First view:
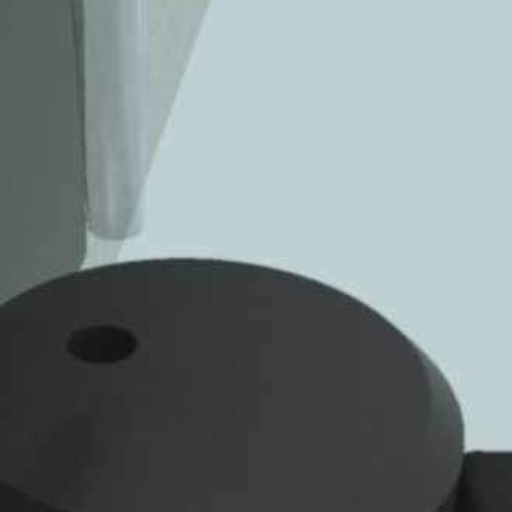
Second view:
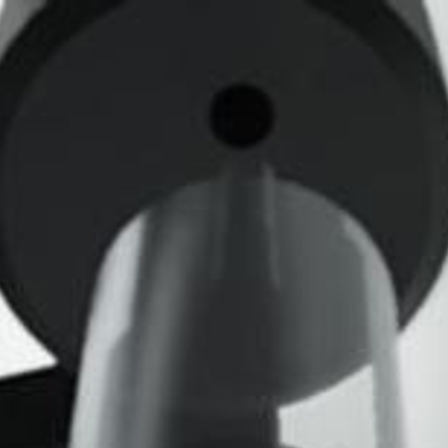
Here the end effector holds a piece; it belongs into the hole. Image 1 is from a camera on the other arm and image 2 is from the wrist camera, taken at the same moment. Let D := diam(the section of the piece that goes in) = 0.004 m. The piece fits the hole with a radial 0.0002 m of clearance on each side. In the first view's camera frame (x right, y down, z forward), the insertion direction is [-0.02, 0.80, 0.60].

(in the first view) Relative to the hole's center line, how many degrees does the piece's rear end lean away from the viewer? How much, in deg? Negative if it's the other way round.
-1
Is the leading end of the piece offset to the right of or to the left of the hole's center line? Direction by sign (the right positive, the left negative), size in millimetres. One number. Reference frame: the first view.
+1.0
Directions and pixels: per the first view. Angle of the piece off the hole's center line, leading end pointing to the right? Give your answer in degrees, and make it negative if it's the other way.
+1
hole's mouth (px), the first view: [102, 344]
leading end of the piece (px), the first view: [116, 226]
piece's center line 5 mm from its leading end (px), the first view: [113, 147]
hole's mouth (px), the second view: [241, 116]
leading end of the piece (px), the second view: [247, 178]
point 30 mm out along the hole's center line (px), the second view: [250, 314]
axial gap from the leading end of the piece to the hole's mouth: 8.1 mm
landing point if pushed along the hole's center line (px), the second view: [245, 131]
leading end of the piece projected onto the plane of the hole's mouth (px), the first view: [118, 344]
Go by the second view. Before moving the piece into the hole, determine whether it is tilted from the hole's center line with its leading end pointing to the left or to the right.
right
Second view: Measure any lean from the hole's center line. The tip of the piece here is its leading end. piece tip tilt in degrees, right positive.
2
